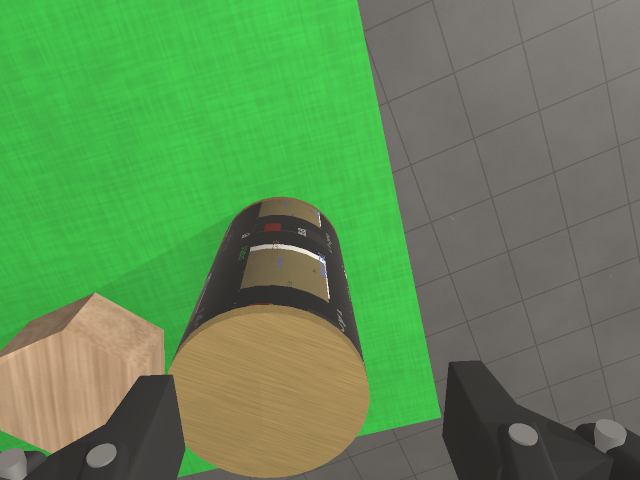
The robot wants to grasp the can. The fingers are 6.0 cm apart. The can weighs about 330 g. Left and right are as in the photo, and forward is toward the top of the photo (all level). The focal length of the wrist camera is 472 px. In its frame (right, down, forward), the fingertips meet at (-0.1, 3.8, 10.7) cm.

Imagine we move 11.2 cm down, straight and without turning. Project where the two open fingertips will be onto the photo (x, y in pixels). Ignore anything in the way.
(239, 234) and (373, 229)

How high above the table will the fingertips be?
4.8 cm

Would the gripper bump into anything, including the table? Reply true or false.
true
